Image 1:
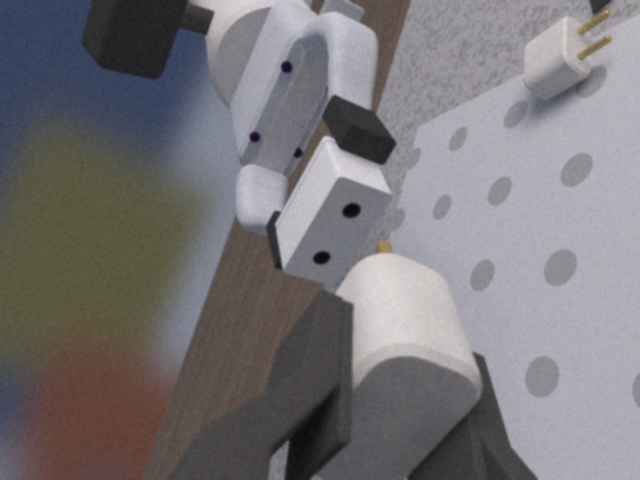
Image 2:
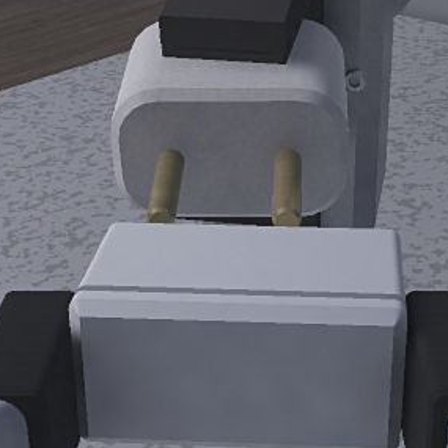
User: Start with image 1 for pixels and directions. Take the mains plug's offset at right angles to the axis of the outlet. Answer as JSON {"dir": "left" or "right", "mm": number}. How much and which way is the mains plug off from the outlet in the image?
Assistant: {"dir": "right", "mm": 4.1}
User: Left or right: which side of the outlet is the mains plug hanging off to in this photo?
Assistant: right
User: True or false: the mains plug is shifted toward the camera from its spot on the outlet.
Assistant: True
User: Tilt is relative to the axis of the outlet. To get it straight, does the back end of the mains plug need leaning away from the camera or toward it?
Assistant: Away from the camera
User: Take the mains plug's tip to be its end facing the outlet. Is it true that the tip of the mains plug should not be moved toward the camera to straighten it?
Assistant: No
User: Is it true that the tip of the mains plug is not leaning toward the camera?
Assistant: Yes
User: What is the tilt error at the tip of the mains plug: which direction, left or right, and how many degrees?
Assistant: Right, 6°
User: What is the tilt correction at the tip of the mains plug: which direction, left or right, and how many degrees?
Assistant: Left, 6°
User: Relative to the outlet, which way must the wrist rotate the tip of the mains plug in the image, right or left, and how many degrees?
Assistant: Left, 6 degrees
